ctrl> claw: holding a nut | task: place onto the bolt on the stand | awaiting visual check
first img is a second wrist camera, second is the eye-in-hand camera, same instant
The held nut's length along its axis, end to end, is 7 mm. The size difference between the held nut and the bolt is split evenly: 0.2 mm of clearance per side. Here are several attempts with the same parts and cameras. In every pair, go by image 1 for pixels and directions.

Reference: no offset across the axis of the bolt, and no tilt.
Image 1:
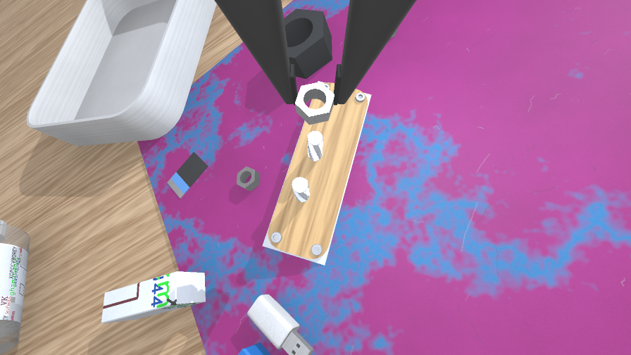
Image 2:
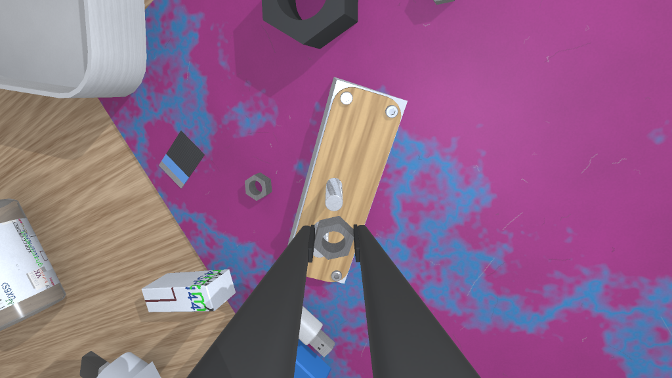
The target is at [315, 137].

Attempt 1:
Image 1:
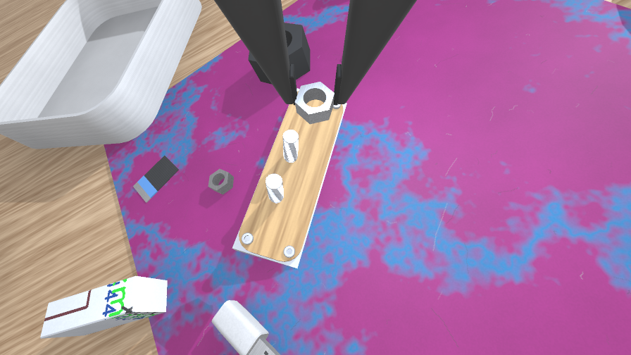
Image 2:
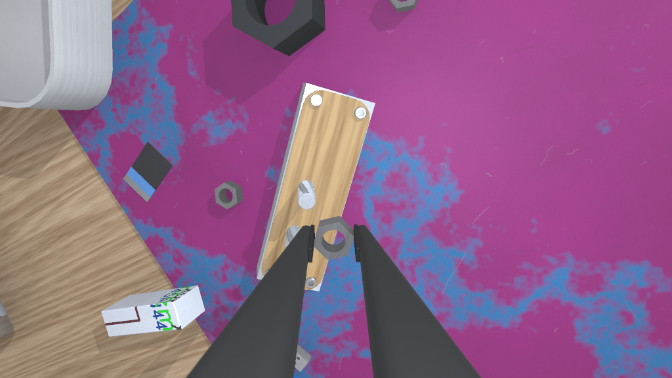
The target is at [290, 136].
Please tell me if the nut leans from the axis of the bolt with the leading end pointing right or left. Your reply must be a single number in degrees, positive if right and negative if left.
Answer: 7
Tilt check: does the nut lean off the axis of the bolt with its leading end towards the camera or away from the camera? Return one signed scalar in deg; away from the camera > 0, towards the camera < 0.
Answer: 0
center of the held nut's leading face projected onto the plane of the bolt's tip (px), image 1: [310, 144]

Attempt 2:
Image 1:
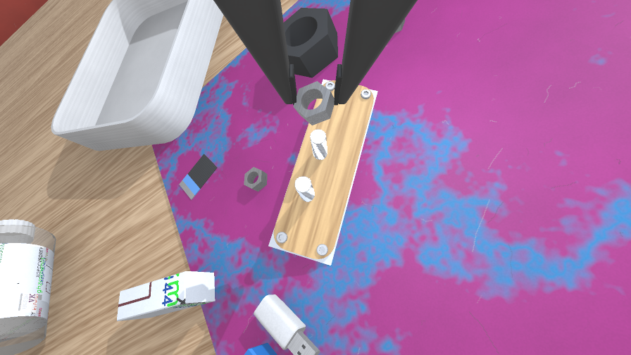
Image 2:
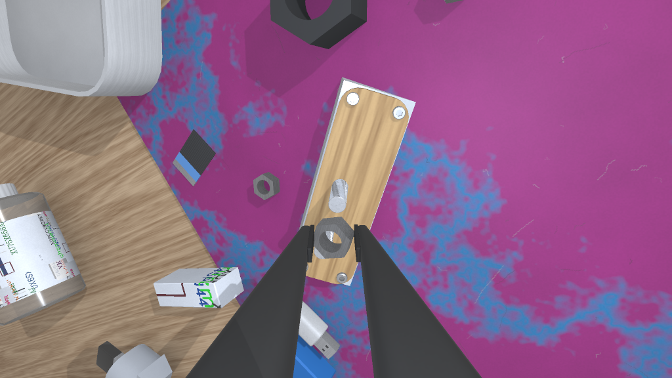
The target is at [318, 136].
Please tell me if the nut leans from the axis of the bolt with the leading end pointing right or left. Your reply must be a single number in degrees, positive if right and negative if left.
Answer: 15
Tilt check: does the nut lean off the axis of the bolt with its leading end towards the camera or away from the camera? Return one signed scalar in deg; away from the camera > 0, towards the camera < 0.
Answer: -2
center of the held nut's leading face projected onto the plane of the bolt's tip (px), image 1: [320, 136]

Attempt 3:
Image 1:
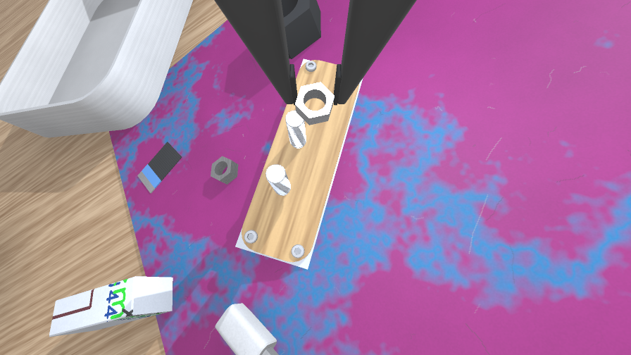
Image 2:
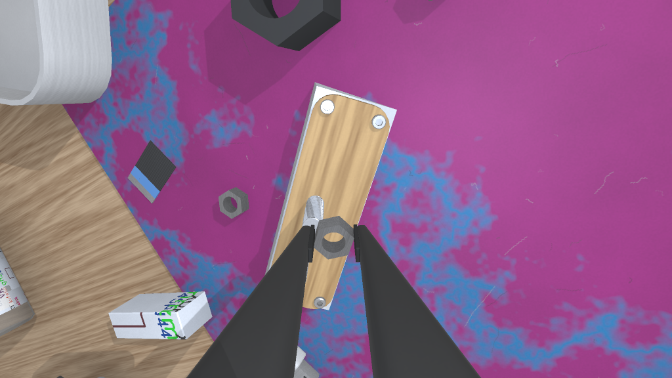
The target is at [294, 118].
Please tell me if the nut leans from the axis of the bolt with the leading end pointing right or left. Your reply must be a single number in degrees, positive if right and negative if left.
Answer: 0
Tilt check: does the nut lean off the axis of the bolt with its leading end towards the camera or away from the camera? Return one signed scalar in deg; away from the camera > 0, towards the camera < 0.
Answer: 5
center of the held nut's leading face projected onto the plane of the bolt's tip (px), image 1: [314, 116]

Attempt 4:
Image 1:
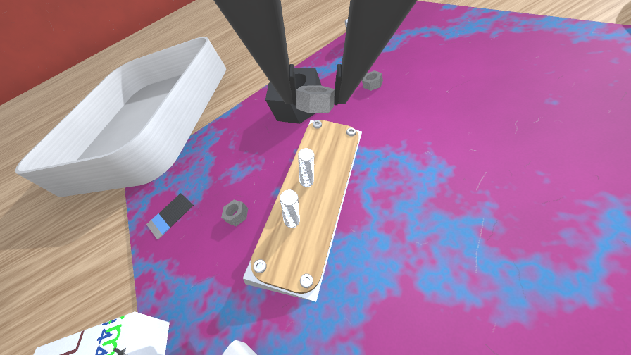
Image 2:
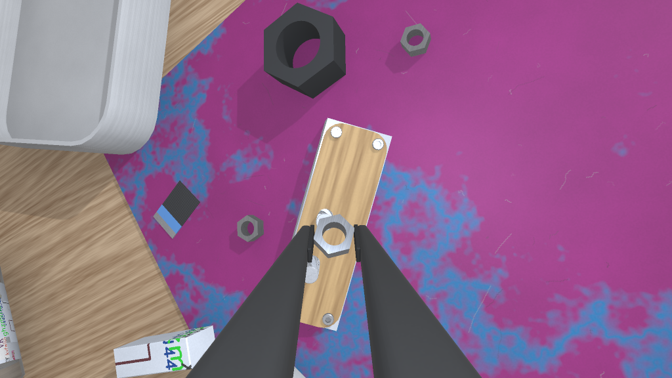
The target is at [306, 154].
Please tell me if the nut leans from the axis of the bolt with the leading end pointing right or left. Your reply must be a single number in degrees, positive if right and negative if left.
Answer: -2
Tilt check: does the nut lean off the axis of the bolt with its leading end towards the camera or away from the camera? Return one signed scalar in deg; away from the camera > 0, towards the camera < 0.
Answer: -25
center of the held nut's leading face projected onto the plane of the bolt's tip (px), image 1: [313, 158]
